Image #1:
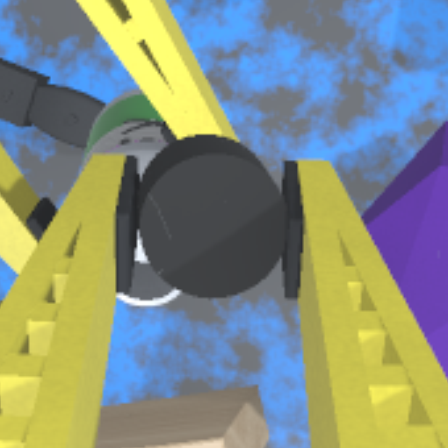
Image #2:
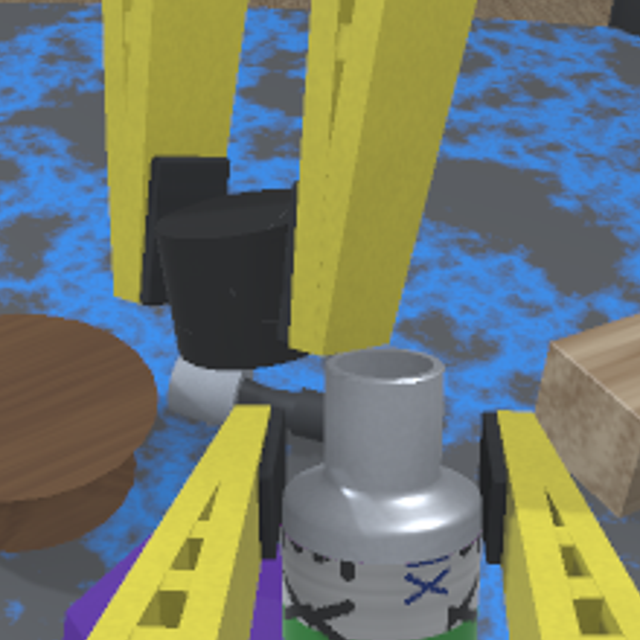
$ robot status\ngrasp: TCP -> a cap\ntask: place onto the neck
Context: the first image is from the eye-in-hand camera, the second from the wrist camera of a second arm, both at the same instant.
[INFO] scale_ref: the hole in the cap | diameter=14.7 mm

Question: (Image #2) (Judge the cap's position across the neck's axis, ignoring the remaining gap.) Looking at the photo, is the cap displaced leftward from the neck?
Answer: Yes
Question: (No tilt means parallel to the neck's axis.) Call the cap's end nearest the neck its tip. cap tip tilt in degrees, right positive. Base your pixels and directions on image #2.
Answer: 8.7
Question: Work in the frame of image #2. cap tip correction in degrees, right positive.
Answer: -8.7
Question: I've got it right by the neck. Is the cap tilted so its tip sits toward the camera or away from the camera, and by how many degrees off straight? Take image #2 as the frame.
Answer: Tip away from the camera, 5.2°
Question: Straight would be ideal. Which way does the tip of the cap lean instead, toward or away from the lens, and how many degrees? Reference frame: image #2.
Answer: Away from the lens, 5.2°
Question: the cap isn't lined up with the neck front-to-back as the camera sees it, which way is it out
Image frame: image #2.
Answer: forward, toward the camera
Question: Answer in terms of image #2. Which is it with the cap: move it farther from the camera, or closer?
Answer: Move it farther from the camera, 3.9 mm.
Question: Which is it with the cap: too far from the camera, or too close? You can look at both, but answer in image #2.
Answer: Too close to the camera, 3.9 mm.
